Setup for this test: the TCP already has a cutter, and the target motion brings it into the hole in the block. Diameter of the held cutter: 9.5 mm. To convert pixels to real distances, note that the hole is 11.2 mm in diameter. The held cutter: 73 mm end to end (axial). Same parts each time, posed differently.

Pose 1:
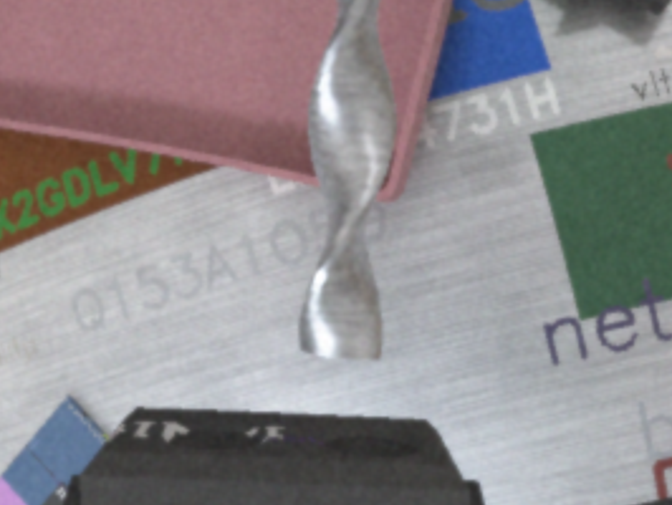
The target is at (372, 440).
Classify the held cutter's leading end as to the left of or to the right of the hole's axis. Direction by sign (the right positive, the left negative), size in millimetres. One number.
-4.4
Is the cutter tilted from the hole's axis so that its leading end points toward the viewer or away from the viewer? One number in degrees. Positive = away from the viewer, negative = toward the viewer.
+3
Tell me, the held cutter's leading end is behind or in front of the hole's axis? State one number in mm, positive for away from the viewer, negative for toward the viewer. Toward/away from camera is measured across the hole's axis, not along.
-3.9
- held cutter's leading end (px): (339, 353)

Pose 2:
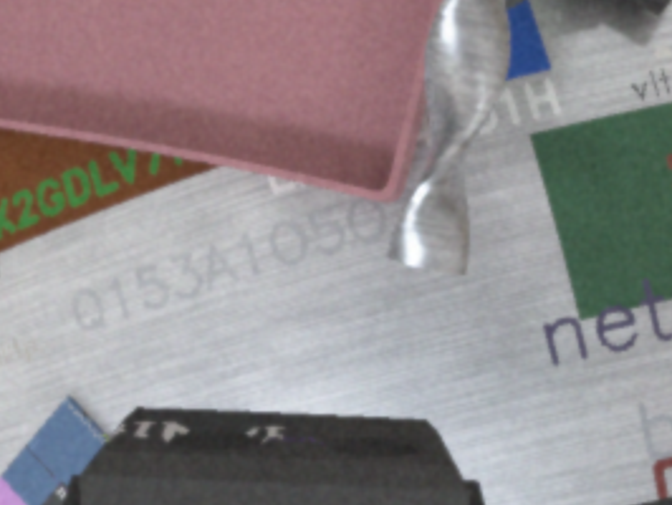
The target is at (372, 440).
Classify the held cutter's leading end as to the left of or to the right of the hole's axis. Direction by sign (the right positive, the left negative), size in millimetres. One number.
+4.9
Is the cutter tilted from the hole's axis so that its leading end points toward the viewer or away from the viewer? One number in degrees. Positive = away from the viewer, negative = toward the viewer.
+7
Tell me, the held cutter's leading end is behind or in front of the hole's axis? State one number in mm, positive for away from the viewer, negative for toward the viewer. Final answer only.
+1.9
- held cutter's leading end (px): (426, 265)

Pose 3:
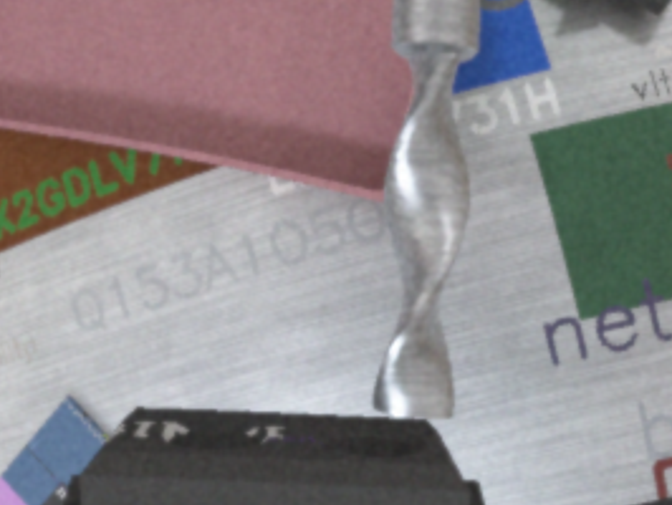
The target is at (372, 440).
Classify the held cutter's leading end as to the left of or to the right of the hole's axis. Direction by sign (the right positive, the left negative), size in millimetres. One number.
+4.5
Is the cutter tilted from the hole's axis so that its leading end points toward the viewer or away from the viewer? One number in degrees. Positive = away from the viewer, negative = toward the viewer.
+2
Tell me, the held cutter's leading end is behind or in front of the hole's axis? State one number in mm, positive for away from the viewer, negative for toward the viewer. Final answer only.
-2.2
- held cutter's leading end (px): (412, 412)

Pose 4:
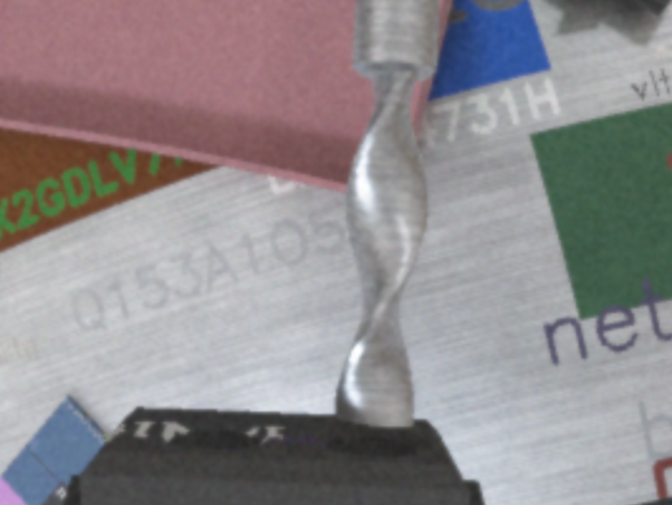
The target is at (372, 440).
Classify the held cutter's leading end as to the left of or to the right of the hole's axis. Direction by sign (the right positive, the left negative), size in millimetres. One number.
0.0
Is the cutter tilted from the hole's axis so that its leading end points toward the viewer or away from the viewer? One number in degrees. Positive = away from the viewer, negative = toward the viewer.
0
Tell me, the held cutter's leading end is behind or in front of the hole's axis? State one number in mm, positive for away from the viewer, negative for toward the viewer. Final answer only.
0.0
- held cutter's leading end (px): (373, 420)

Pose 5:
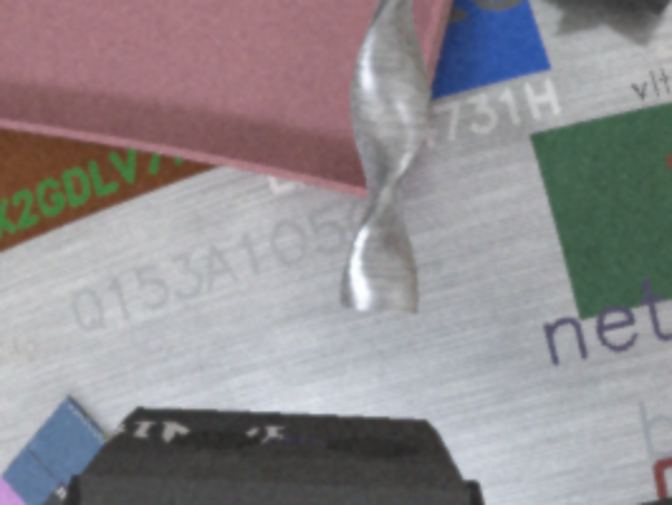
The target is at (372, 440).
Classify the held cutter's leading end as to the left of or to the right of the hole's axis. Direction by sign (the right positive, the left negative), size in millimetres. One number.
-0.2
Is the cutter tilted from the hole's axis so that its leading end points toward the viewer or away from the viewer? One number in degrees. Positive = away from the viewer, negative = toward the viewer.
0
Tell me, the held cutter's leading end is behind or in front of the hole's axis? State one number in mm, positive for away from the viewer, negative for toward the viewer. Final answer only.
+3.9
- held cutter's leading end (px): (378, 308)

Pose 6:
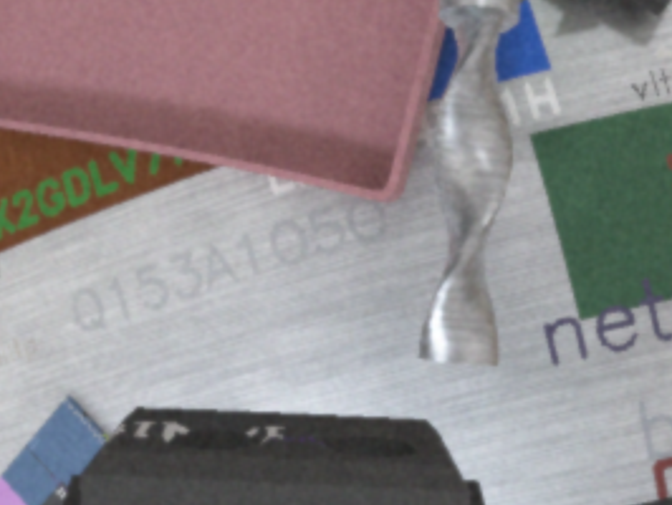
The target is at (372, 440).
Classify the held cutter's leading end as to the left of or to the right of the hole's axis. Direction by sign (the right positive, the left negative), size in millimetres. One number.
+9.4
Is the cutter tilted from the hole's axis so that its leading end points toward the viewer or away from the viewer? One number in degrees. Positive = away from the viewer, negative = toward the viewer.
-5
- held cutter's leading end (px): (458, 361)

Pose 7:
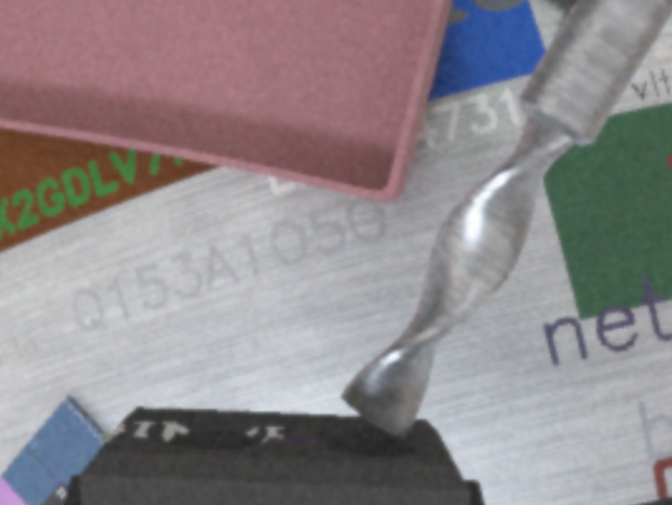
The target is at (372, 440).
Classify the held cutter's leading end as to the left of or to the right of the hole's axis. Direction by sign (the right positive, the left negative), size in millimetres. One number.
-0.1
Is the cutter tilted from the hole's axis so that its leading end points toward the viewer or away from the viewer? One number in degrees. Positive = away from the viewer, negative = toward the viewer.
+10
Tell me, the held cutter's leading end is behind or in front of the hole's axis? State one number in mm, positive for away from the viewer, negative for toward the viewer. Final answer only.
+2.8
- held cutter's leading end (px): (373, 416)

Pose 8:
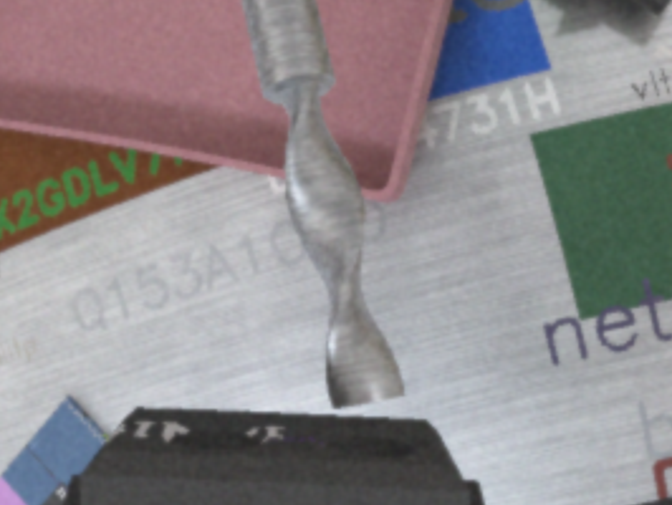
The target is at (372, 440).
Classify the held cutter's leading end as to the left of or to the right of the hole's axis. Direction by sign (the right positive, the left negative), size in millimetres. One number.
-0.7
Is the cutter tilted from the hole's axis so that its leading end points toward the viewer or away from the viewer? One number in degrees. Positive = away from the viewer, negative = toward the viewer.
-10
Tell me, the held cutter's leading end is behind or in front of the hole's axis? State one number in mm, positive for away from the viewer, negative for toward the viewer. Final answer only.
+5.4
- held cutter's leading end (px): (368, 402)
